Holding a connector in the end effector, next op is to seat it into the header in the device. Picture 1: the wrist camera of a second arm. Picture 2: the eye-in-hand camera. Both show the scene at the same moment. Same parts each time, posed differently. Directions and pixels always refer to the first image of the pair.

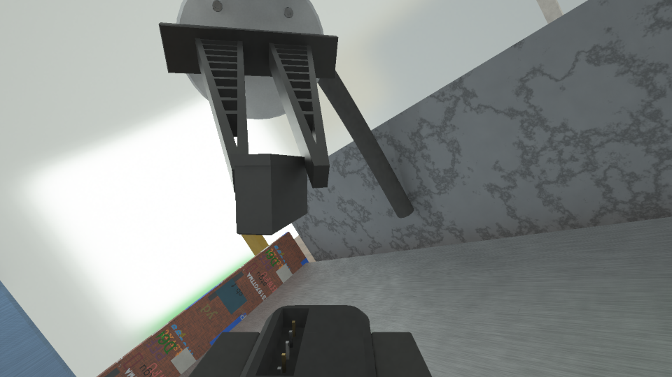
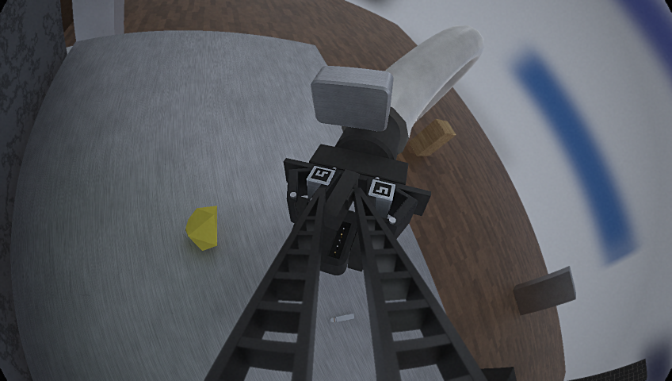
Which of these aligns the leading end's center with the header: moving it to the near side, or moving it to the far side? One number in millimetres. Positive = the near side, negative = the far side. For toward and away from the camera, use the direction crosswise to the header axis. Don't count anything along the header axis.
-1.7
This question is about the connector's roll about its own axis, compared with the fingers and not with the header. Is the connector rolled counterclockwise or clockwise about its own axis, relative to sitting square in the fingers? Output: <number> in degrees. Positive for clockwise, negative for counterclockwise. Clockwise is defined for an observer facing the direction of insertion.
25
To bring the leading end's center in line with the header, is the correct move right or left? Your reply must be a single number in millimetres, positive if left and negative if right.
-0.7
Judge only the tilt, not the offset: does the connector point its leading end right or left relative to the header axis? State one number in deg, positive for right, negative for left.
-2
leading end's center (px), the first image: (278, 222)
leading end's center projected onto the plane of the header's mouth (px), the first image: (284, 341)
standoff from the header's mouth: 27.7 mm

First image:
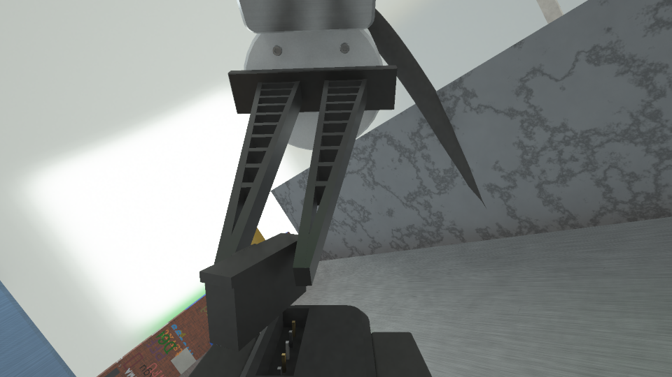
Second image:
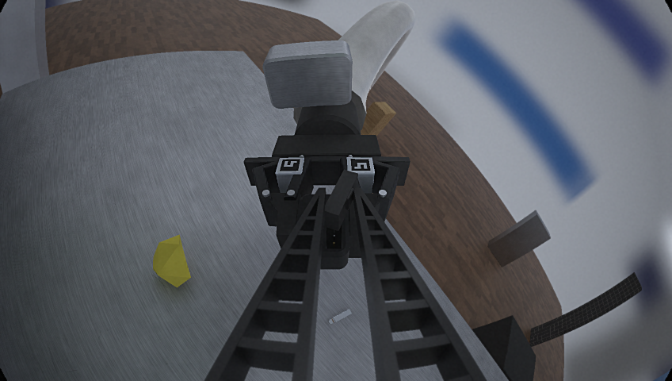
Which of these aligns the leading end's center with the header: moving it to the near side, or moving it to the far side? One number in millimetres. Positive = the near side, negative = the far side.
-3.7
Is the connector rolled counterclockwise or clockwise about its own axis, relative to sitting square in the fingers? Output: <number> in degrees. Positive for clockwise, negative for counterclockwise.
22
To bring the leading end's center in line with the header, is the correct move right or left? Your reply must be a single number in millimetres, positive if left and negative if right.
-4.5
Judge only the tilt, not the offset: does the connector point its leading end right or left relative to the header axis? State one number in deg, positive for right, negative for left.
0
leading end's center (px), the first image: (265, 314)
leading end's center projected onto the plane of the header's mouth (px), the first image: (267, 349)
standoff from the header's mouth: 8.2 mm
